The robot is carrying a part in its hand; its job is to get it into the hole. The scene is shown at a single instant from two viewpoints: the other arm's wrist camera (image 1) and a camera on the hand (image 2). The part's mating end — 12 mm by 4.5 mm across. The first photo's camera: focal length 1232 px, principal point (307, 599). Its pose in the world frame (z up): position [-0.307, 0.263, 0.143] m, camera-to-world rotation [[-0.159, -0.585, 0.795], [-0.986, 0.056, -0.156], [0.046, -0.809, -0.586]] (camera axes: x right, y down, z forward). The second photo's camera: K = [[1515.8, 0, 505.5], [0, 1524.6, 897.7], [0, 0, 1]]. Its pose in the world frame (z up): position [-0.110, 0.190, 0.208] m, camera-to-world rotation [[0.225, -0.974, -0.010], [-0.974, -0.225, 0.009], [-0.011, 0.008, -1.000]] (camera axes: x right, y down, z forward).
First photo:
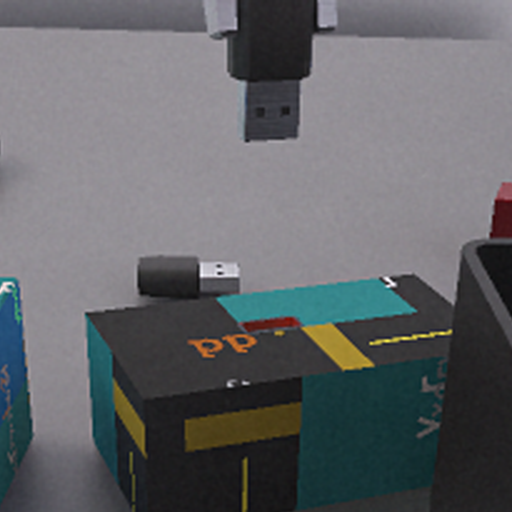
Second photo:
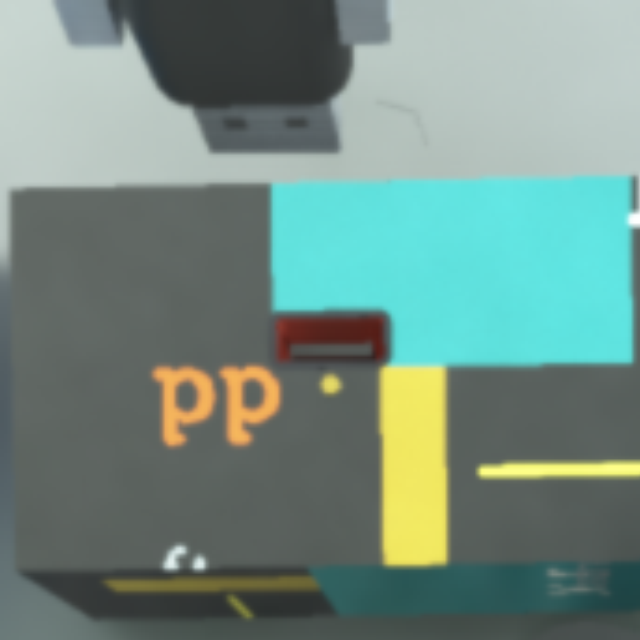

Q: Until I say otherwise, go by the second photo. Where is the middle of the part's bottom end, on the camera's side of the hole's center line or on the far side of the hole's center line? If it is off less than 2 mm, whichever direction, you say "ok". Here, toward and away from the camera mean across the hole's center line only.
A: far side
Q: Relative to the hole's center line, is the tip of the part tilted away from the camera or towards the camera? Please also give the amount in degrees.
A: 0 degrees
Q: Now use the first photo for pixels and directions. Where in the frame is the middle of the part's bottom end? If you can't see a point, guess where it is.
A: (267, 137)
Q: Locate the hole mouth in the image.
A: (270, 324)
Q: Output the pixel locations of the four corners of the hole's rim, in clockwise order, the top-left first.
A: (240, 323), (292, 317), (301, 325), (248, 332)
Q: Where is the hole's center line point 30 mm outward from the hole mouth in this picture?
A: (274, 188)
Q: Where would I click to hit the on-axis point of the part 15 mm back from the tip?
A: (270, 59)
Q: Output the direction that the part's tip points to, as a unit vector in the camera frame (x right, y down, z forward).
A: [-0.05, 0.81, 0.59]
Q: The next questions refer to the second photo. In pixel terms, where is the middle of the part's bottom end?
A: (276, 129)
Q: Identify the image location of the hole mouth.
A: (330, 339)
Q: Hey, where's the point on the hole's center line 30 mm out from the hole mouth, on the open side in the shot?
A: (290, 227)
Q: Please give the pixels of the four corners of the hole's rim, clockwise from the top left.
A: (276, 318), (383, 316), (384, 360), (276, 362)
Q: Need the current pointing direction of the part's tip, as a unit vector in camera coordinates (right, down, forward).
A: [0.01, -0.01, 1.00]
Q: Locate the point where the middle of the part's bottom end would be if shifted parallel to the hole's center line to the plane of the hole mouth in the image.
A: (330, 296)
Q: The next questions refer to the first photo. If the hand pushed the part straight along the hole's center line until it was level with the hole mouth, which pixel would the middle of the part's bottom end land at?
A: (263, 316)
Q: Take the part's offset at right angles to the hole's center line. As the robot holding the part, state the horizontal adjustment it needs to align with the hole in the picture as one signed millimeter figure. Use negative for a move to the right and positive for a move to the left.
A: -1.7 mm
